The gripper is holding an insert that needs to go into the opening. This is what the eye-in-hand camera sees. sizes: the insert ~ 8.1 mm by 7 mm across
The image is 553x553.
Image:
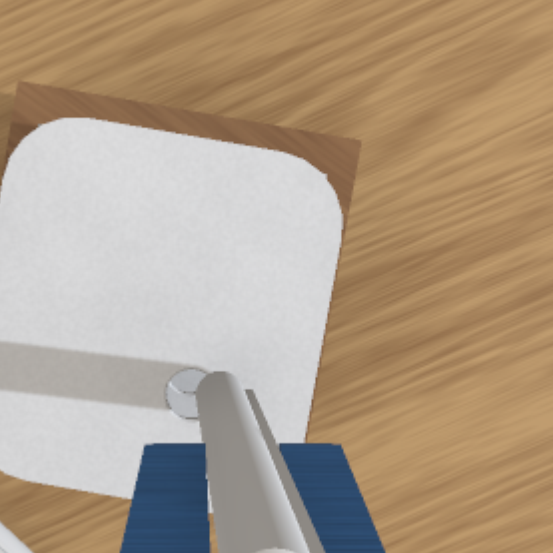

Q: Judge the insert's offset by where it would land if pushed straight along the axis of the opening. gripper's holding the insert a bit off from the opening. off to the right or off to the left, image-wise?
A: to the right
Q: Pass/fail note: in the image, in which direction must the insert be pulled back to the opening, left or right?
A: Left
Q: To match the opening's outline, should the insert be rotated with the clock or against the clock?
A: with
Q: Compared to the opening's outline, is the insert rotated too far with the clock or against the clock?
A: against
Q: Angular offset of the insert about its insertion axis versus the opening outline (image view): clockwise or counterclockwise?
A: counterclockwise
